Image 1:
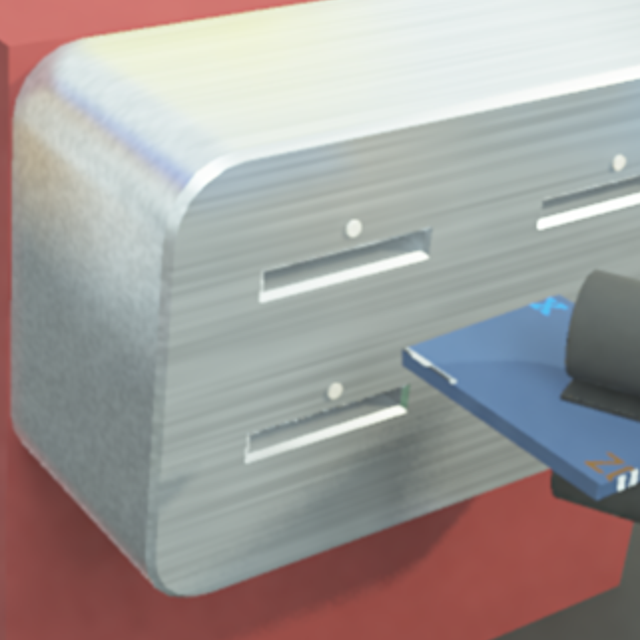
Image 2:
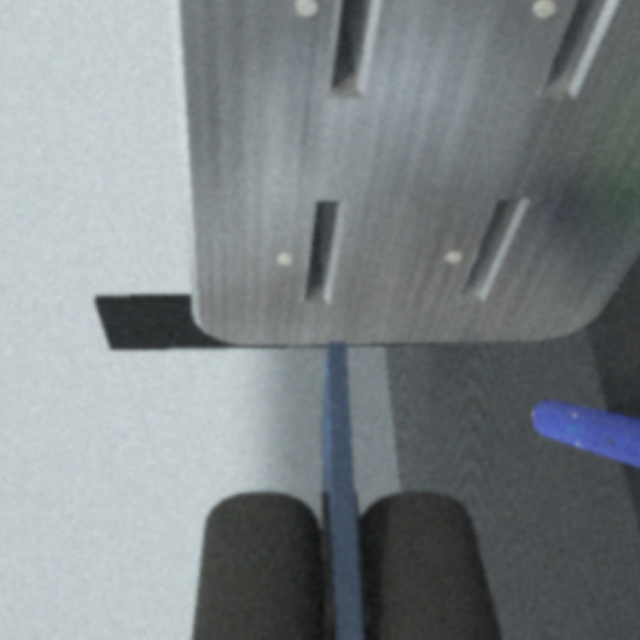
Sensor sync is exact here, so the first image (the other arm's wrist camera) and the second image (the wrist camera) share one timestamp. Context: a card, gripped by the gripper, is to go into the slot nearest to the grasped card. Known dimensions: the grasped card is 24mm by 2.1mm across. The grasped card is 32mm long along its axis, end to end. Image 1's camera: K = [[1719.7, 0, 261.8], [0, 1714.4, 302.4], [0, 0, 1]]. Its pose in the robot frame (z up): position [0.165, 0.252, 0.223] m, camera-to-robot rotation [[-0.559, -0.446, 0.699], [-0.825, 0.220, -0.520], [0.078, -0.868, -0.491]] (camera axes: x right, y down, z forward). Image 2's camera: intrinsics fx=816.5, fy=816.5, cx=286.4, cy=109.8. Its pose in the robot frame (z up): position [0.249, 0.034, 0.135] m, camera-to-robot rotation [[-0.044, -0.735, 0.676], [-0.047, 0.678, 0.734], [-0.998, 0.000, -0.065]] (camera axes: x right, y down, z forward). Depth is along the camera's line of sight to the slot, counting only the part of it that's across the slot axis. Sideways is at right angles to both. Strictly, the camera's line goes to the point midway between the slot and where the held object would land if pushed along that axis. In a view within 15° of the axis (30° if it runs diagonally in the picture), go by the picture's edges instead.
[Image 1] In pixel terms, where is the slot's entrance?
(348, 263)
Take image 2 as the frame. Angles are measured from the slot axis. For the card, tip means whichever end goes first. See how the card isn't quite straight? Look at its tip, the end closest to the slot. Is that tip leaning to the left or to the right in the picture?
Right
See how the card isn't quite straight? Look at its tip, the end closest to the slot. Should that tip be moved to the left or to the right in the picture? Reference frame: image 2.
Left
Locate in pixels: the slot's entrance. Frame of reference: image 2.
(321, 257)
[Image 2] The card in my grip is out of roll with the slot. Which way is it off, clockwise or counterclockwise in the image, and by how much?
Counterclockwise, by 3°.
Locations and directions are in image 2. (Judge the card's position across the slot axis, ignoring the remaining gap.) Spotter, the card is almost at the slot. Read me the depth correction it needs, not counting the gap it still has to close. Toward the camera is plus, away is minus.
-4.1 mm
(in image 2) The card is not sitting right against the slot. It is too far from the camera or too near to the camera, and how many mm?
Too near to the camera, by 4.1 mm.
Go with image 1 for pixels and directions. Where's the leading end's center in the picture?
(481, 328)
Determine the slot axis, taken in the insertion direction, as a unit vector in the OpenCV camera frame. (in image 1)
[-0.56, -0.45, 0.70]
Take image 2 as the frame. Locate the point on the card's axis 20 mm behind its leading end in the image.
(339, 577)
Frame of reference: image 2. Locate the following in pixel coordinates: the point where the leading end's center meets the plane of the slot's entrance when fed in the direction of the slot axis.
(320, 241)
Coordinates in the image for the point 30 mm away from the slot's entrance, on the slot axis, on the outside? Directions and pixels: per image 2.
(340, 482)
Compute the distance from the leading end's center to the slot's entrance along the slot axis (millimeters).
20.6 mm
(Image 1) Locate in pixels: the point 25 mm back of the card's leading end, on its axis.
(634, 425)
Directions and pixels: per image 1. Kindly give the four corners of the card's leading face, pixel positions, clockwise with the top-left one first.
(401, 348), (557, 293), (555, 308), (400, 364)
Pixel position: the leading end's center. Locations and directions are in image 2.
(332, 388)
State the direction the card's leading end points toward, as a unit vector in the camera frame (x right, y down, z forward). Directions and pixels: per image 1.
[-0.56, -0.41, 0.72]
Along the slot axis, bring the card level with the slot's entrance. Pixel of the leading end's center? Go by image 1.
(374, 253)
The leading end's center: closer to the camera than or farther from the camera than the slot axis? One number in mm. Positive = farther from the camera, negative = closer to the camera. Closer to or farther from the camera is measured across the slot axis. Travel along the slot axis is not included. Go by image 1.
+2.8
